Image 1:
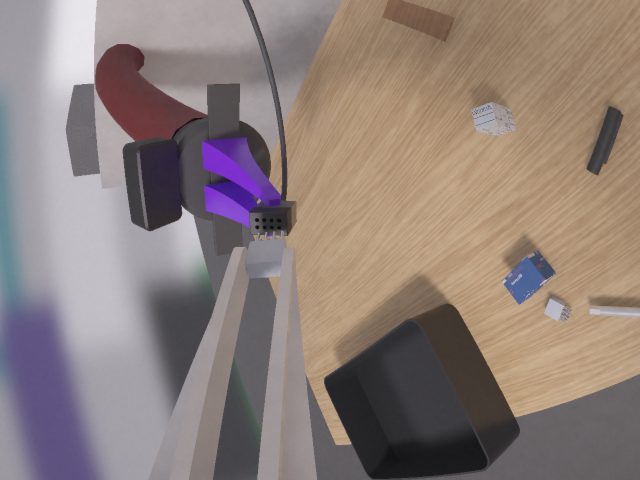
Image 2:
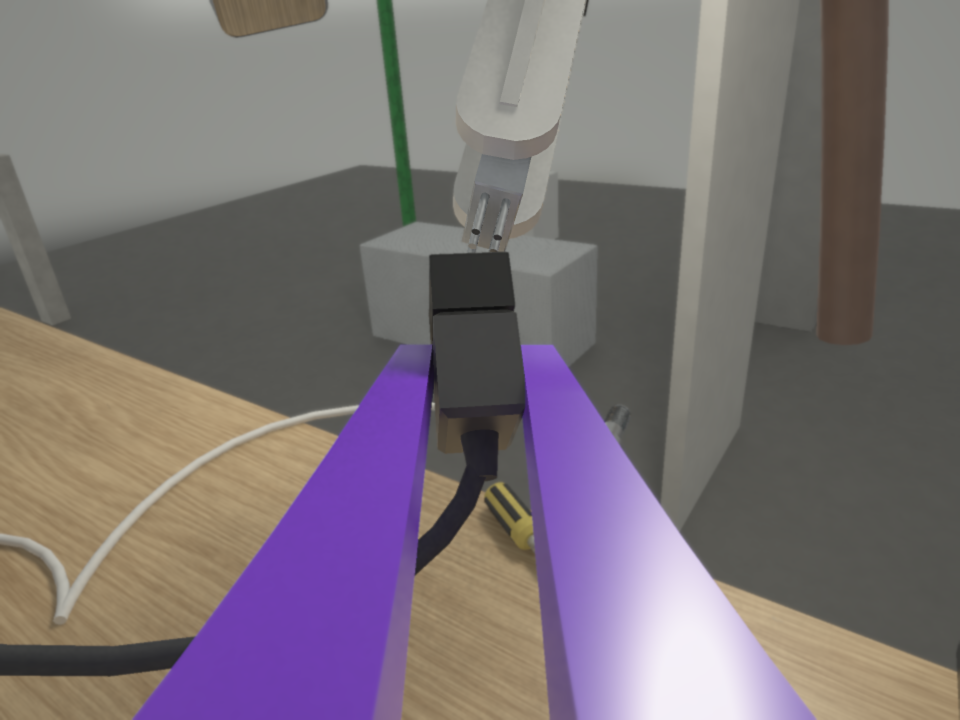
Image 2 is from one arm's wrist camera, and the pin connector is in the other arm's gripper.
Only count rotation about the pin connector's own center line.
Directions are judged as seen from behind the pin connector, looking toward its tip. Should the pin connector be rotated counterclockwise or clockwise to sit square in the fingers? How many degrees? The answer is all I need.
Clockwise, 6°

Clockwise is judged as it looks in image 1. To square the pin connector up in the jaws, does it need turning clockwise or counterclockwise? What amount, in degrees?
Clockwise, 6°

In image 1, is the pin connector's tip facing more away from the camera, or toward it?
Away

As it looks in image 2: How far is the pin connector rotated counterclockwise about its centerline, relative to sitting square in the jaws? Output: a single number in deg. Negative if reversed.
-6

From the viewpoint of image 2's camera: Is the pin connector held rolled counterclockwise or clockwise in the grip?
Clockwise
